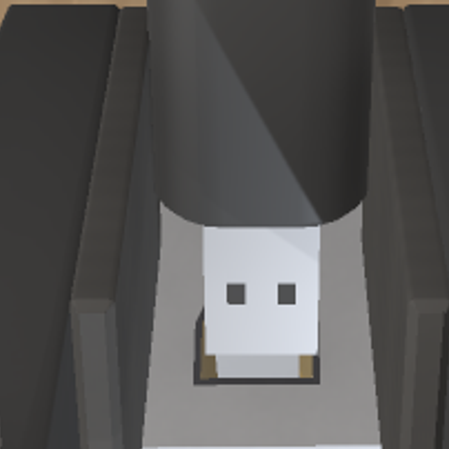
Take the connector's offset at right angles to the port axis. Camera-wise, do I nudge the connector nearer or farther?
farther
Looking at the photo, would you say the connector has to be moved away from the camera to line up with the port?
Yes
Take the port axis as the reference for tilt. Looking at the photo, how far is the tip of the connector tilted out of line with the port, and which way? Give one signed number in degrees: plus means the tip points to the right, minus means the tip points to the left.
-2.4°
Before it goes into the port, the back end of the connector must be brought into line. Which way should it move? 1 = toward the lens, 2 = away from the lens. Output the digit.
1
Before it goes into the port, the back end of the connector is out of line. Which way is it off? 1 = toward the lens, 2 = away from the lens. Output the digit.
2
